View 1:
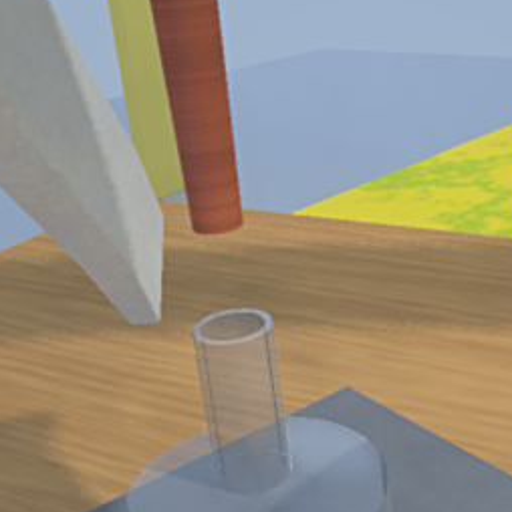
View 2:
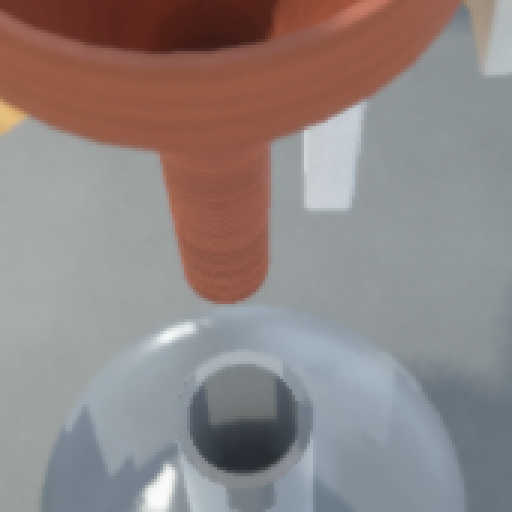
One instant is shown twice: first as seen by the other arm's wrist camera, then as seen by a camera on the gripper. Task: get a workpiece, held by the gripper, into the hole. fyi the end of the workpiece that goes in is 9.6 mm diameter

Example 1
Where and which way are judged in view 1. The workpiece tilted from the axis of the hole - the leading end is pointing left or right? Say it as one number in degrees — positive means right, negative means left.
0
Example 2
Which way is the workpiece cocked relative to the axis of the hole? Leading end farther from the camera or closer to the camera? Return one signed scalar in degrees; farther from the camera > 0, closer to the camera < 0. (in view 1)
0
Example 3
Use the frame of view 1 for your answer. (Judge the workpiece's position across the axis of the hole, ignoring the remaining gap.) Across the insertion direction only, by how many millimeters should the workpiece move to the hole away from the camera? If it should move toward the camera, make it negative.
+7.6 mm
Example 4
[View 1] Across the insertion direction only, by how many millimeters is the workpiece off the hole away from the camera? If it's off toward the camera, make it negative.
-7.6 mm
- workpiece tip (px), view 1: (218, 226)
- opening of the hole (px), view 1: (232, 325)
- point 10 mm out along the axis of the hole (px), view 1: (224, 270)
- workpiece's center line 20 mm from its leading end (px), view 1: (198, 95)
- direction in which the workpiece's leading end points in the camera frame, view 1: [0.09, 0.94, 0.32]
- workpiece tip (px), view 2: (225, 263)
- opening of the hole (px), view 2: (243, 418)
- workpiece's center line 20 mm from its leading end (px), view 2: (216, 167)
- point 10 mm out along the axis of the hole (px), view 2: (240, 384)
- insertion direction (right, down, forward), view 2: [0.03, 0.53, 0.84]
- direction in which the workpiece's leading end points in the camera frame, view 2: [0.02, 0.53, 0.85]
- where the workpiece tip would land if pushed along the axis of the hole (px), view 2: (233, 342)
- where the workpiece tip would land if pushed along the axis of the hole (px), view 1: (235, 345)
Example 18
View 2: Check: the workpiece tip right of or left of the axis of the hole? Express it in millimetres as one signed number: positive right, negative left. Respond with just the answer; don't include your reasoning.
-0.2
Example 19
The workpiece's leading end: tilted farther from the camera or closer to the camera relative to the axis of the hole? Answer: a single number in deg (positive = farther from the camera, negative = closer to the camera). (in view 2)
0
